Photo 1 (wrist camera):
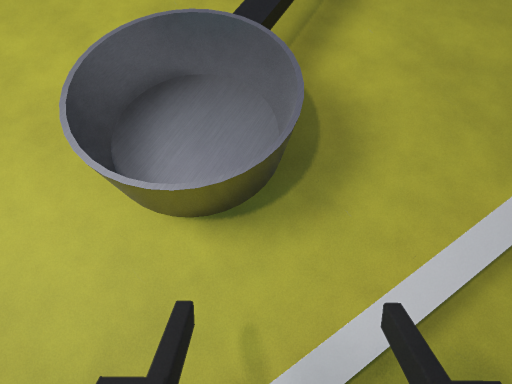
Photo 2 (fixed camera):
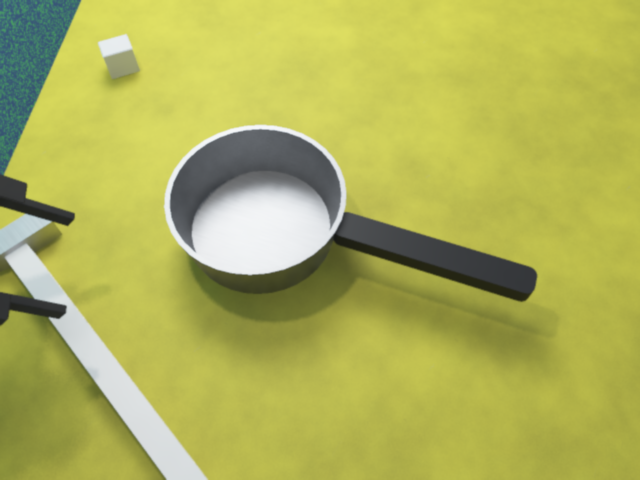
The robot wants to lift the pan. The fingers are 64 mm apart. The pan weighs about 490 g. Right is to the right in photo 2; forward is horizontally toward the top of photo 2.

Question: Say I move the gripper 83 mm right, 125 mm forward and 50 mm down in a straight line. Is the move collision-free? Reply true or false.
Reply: false
